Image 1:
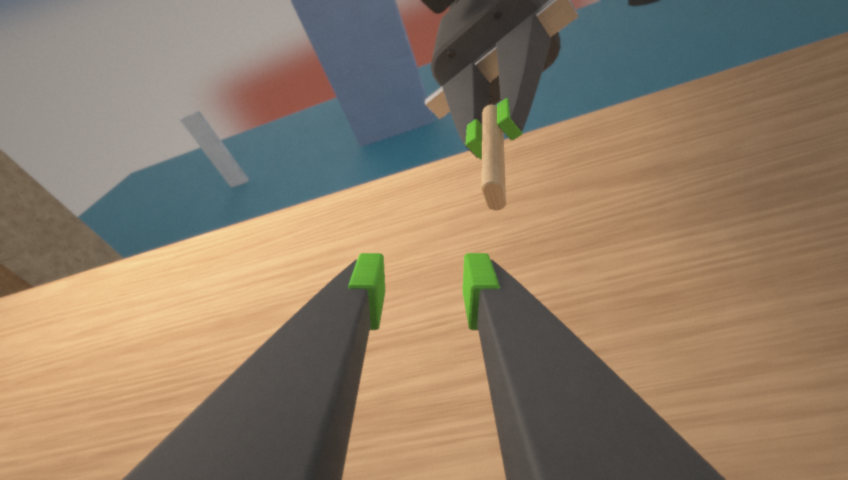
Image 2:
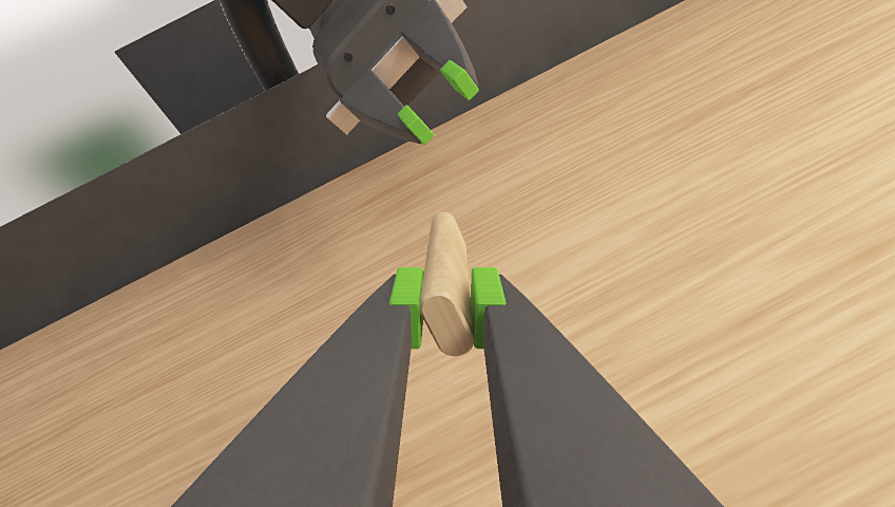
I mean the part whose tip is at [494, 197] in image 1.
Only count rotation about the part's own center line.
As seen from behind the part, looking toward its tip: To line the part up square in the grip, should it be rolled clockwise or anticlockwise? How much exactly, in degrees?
clockwise, 23.0 deg

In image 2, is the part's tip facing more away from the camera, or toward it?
away
